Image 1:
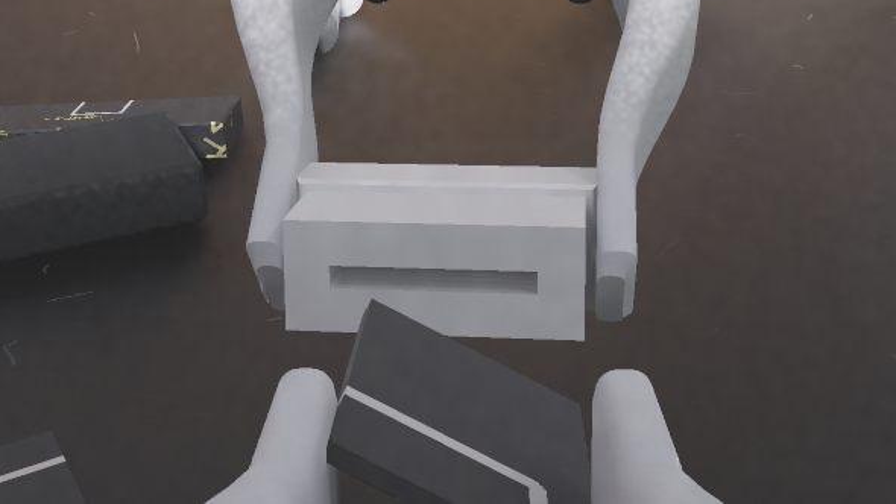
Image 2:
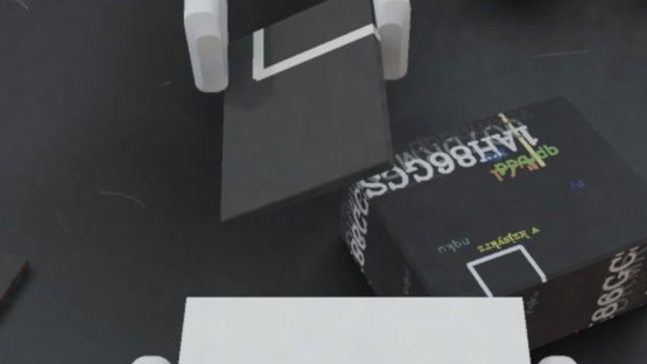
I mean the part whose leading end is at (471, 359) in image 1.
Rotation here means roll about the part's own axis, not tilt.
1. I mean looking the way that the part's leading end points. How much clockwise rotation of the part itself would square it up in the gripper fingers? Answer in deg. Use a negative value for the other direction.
-28
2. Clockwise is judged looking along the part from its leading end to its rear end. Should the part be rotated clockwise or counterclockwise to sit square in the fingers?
clockwise
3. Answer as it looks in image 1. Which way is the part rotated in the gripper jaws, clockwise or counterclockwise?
clockwise
